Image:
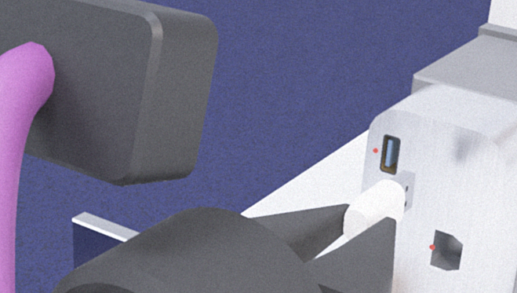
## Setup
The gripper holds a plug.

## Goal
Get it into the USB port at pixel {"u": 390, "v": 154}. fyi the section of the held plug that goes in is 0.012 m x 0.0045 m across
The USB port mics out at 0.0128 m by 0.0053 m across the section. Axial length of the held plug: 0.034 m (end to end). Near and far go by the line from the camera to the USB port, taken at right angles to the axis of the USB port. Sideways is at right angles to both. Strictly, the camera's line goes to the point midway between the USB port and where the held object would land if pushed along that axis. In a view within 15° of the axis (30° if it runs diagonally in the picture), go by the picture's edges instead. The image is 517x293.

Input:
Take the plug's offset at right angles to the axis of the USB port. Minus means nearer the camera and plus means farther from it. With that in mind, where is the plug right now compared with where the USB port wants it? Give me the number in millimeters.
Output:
-11.1 mm

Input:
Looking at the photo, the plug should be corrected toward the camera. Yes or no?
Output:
No

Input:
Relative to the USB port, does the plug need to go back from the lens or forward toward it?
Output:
Back from the lens, 11.1 mm.

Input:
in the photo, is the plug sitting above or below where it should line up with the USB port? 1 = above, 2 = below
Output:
2

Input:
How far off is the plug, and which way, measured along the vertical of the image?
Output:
12.3 mm toward the bottom

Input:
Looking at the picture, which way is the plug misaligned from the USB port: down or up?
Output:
Down
